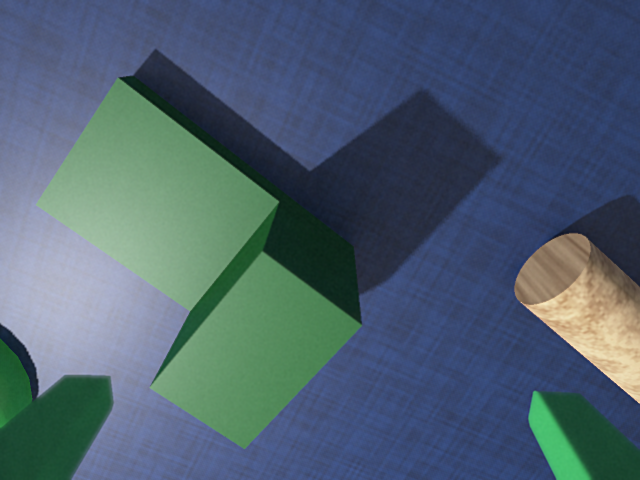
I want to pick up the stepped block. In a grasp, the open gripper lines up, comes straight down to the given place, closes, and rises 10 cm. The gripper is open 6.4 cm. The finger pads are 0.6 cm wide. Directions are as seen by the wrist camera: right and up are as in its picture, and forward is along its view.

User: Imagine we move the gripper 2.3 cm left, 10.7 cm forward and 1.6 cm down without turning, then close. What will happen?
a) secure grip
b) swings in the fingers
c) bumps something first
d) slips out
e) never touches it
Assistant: d

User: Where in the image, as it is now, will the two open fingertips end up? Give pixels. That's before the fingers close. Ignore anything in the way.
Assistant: (163, 350) and (345, 357)

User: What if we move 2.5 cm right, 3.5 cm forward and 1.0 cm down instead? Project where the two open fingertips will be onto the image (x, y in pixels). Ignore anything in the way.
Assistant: (288, 392) and (583, 403)

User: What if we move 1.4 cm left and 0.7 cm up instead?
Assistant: (21, 347) and (442, 362)

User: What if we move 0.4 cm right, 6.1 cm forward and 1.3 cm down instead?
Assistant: (216, 375) and (458, 384)
